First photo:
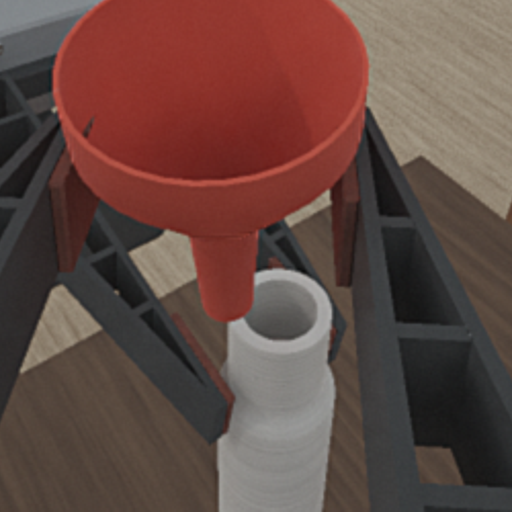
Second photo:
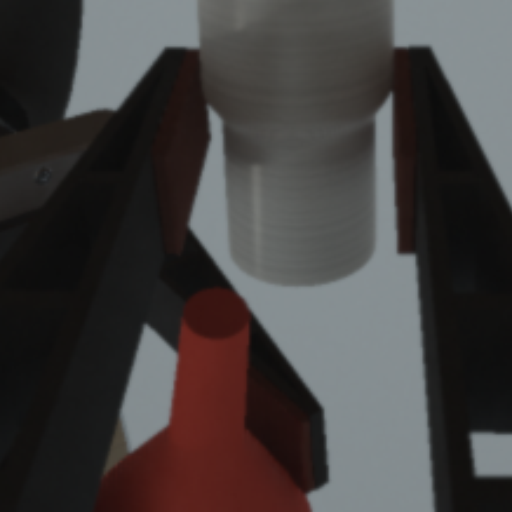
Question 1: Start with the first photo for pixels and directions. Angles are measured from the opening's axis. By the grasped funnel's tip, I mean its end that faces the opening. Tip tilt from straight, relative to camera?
11.4° away from the camera.
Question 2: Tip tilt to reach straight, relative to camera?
11.4° toward the camera.
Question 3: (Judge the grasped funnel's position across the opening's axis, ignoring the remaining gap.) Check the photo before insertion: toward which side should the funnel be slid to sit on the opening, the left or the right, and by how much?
The right, 11 mm
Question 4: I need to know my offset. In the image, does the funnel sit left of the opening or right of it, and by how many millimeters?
Left of it, 11 mm
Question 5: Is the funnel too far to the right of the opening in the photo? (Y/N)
N
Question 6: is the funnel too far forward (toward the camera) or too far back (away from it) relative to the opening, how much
too far forward, 8 mm
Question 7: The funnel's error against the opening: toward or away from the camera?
Toward
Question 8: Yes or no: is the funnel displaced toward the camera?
Yes
